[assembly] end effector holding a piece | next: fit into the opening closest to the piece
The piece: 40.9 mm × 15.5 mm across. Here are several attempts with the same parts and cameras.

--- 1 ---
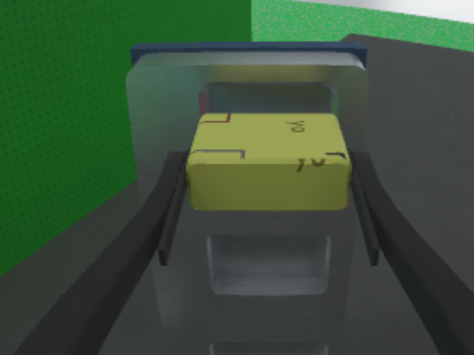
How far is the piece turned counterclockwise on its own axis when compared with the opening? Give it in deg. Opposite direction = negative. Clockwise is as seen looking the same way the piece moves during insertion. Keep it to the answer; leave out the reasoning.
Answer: 0.0

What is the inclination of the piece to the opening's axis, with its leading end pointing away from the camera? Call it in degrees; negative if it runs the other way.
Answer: 0.0
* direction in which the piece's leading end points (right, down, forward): [0.00, -0.42, 0.91]

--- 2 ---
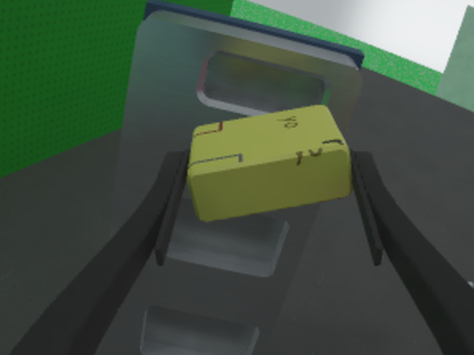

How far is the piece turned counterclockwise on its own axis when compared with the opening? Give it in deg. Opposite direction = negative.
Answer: 23.5

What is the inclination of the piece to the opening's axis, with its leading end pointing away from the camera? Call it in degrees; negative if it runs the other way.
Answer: 1.1
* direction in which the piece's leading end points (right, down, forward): [-0.08, -0.39, 0.92]

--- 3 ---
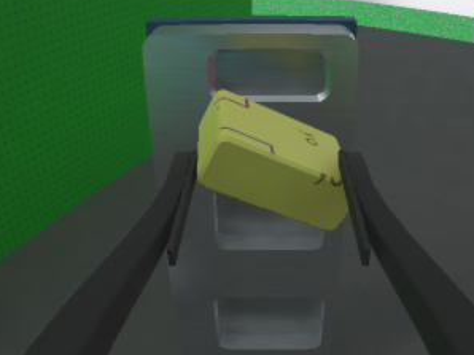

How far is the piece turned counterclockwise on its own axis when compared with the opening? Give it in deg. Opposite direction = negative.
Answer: -27.3

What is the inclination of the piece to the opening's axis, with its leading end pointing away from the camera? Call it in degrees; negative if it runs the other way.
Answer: -1.8
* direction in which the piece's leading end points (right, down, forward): [-0.10, -0.46, 0.88]

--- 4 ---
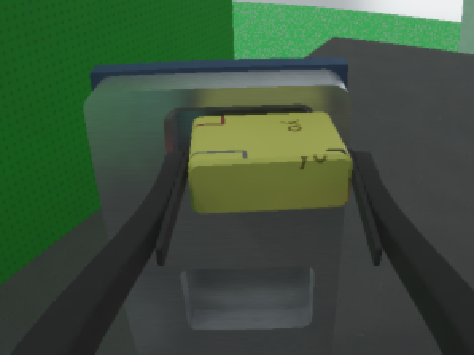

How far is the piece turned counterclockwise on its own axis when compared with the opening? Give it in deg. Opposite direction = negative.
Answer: -0.8

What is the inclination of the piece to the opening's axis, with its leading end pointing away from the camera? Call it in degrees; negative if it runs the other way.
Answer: 0.6
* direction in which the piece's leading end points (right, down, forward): [-0.09, -0.40, 0.91]

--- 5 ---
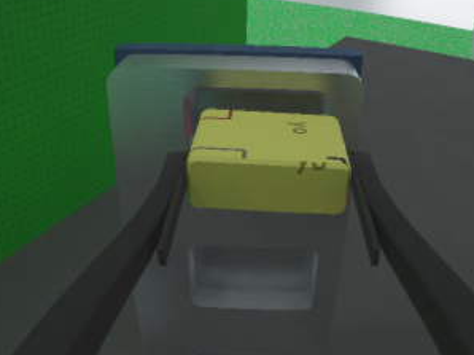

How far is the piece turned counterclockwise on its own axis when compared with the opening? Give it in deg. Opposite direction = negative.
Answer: -1.4

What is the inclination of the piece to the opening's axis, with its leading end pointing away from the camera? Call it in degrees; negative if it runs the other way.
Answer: -1.5
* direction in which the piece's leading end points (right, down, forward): [0.01, -0.44, 0.90]

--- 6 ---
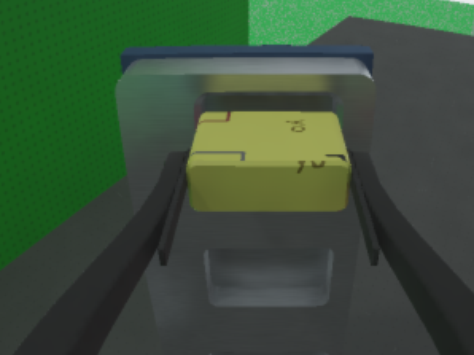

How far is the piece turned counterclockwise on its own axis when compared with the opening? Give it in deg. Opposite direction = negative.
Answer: 0.0

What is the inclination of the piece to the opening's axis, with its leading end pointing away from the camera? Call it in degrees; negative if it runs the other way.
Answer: 0.0
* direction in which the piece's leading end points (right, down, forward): [0.00, -0.46, 0.89]

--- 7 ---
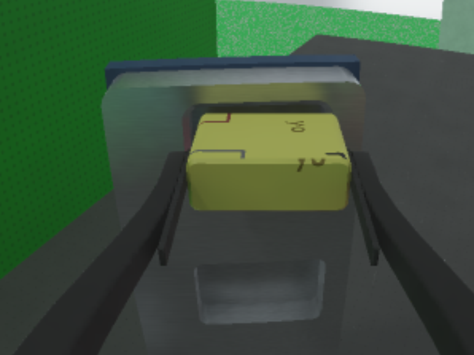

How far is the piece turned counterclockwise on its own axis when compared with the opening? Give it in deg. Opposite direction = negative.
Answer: 0.0
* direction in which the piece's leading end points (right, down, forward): [0.00, -0.42, 0.91]

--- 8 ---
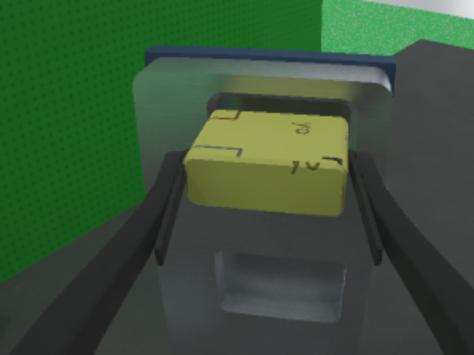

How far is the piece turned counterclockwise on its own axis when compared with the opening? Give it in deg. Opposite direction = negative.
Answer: 0.0

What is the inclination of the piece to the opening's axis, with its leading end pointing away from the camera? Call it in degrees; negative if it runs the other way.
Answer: -0.2
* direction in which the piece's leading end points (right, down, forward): [0.15, -0.42, 0.89]
